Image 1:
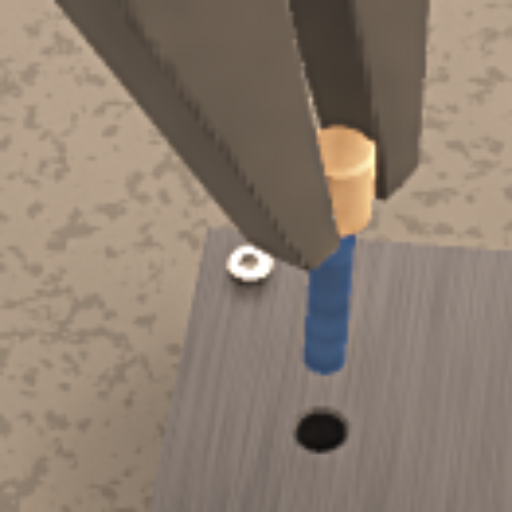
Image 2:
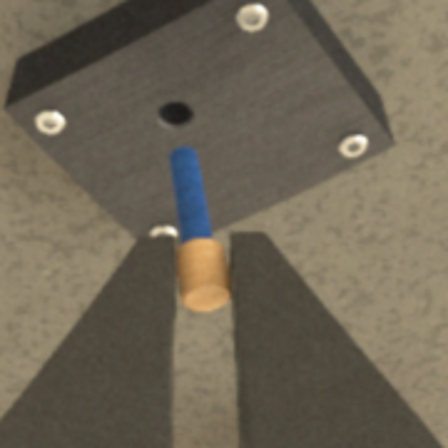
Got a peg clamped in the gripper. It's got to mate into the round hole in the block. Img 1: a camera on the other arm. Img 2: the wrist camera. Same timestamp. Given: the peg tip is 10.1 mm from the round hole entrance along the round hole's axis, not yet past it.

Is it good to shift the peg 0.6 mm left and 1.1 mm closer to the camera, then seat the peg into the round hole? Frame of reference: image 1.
No. Swing the peg's tail end 4.3° left and 4.6° closer to the camera, pivoting on its leading end. Then make that move, and guide it straight in.
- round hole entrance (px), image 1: (320, 429)
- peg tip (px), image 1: (324, 359)
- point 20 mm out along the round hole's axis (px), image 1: (315, 303)
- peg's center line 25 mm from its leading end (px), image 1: (337, 171)
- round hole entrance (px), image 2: (175, 115)
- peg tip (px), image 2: (183, 156)
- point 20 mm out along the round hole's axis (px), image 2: (174, 204)
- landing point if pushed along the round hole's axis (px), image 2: (182, 114)
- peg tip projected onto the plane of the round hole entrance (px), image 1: (326, 420)
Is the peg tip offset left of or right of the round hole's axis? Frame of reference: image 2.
right
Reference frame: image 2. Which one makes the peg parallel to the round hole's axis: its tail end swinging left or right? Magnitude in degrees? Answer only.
left, 6.2°
